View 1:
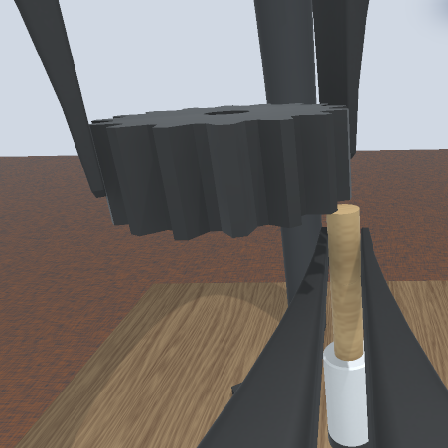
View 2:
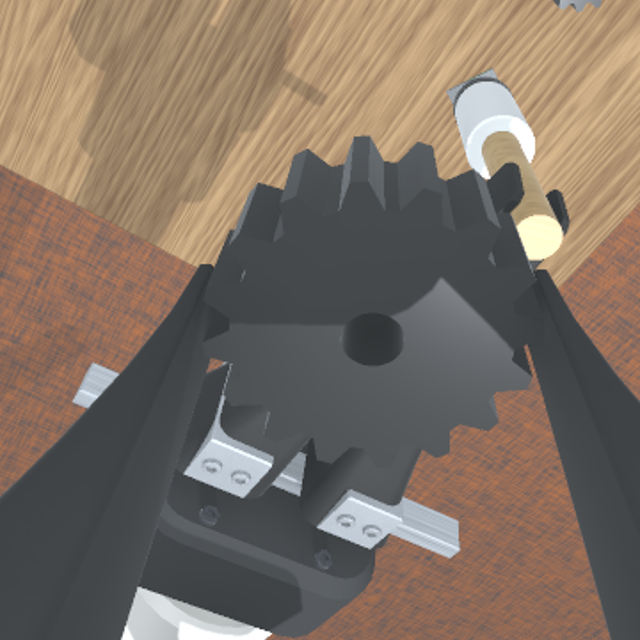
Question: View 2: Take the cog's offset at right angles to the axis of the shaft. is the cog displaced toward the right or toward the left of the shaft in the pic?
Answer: toward the left
